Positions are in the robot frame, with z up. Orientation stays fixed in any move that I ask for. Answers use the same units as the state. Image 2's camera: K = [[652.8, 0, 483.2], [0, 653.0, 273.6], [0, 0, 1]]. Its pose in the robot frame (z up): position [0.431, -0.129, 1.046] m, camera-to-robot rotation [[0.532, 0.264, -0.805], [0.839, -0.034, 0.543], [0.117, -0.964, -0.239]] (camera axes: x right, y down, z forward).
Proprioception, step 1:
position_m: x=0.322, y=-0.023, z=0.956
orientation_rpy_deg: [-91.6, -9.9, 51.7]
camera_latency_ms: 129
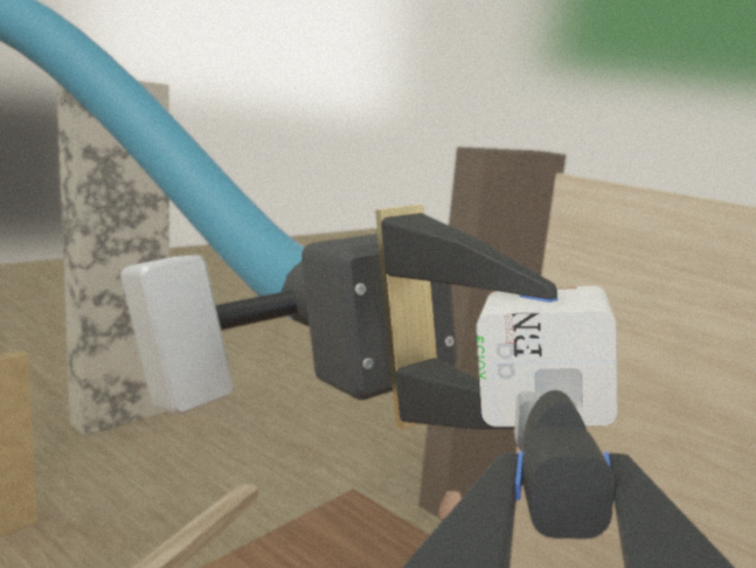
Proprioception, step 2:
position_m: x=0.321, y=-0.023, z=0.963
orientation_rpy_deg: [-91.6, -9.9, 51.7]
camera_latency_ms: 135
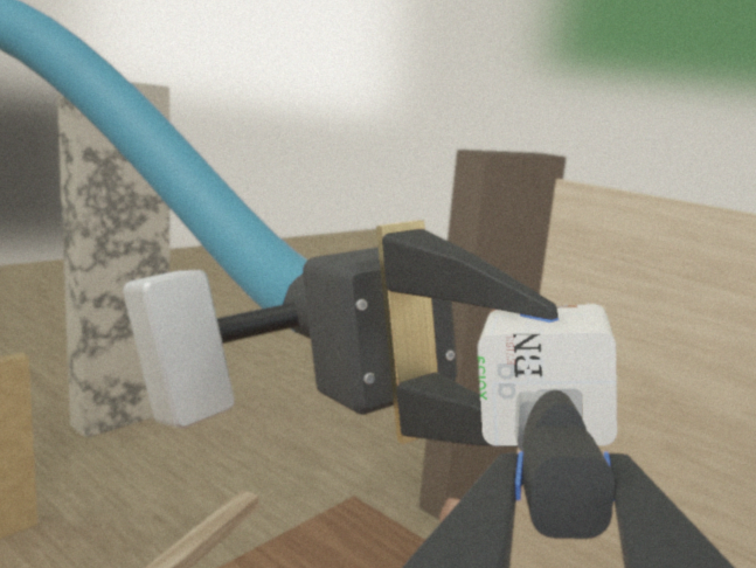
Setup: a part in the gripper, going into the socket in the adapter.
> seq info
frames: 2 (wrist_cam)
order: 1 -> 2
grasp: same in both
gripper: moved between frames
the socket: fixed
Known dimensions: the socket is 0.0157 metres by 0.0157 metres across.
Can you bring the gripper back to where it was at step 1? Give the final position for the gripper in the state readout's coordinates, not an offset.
x=0.322, y=-0.023, z=0.956
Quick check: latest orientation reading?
[-91.6, -9.9, 51.7]
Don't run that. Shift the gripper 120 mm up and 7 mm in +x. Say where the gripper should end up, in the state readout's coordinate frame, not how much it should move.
x=0.328, y=-0.023, z=1.083
